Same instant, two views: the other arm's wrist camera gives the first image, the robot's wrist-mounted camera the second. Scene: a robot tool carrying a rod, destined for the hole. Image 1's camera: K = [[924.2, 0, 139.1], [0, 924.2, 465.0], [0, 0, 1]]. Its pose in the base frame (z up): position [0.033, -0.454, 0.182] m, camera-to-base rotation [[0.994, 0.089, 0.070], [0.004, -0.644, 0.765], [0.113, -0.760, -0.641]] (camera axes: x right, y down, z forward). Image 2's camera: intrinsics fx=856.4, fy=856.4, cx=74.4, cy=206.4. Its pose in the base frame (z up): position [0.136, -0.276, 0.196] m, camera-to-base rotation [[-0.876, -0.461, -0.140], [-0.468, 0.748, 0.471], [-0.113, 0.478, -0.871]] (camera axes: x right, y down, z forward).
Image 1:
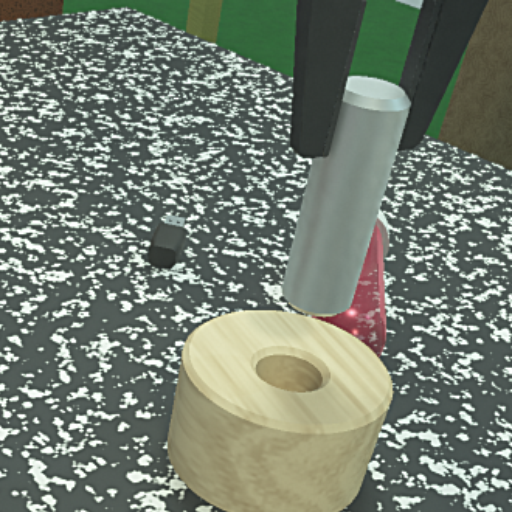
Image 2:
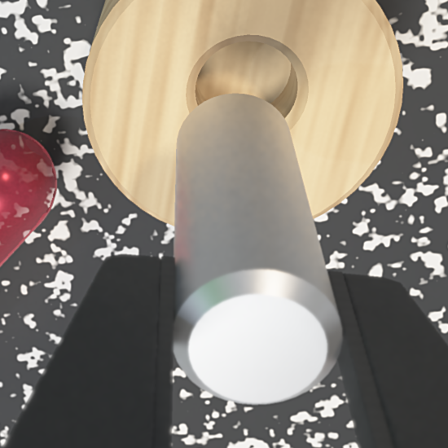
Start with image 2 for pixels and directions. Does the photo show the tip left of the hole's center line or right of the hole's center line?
left

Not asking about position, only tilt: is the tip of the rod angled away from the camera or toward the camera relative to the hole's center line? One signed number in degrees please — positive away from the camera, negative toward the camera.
0
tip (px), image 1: (314, 301)
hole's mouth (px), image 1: (290, 368)
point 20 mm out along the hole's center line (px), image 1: (306, 308)
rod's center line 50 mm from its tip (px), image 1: (362, 124)
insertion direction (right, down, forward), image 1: [-0.11, 0.76, 0.64]
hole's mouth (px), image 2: (246, 93)
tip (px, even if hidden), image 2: (232, 142)
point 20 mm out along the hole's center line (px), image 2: (253, 134)
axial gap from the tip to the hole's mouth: 20.9 mm
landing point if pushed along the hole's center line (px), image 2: (227, 98)
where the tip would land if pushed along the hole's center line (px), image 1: (298, 363)

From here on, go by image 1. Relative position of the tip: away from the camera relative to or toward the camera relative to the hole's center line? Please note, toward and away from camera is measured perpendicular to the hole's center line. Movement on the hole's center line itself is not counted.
away

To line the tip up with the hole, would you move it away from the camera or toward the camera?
toward
